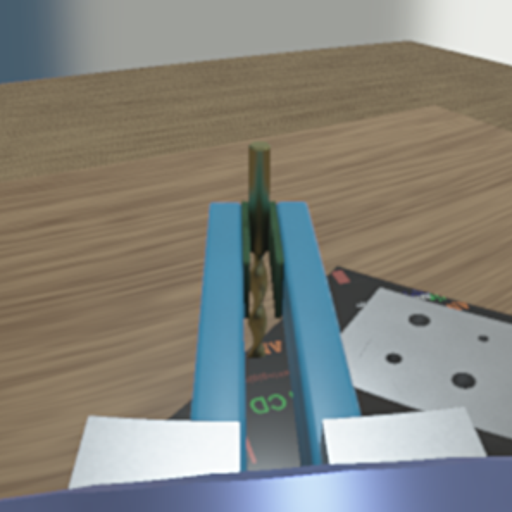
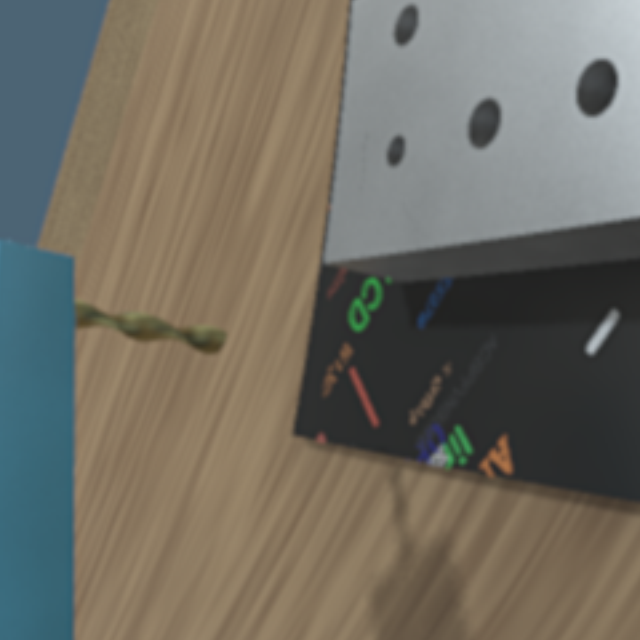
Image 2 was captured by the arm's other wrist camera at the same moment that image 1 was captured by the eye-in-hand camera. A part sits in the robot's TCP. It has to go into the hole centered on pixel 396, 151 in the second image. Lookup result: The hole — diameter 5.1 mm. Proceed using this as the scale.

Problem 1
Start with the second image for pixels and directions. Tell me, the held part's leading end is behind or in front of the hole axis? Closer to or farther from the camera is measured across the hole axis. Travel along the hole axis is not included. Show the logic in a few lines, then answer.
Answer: The second image: leading end at (221, 342), hole at (396, 151)
The first image: leading end at (256, 355), hole at (393, 358)
Let g be the gap along the axis, d the offset away from the second image's camera, and s the offset downward in the second image
s ≈ 35.9 mm
In the second image it looks 17.6 mm out along the axis: 0.85 g + 0.53 d - 0.08 s = 17.6
In the first image it looks -32.9 mm across the axis (right is positive): -0.89 d - 0.46 s = -32.9
Solving: g = 12.6 mm, d = 18.4 mm
Answer: behind

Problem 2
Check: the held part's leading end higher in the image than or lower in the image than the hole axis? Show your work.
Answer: Leading end at (221, 342), hole at (396, 151)
Gap along the axis ≈ 12.8 mm
Pushed straight in, it lands at (288, 355)
Its miss has a component of 225.0 px toward the bottom of the picture
Scale that way ≈ 6.26 px/mm
Offset = 225.0 / 6.26 = 35.9 mm
Answer: lower

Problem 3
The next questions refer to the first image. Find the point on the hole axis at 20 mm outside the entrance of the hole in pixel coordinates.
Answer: (403, 301)

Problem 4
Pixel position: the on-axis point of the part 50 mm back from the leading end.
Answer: (259, 169)

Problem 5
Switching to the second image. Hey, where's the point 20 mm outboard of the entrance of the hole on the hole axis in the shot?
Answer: (283, 116)

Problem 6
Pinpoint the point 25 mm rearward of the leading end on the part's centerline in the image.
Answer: (78, 315)

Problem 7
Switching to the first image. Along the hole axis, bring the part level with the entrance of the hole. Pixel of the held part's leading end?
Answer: (255, 392)
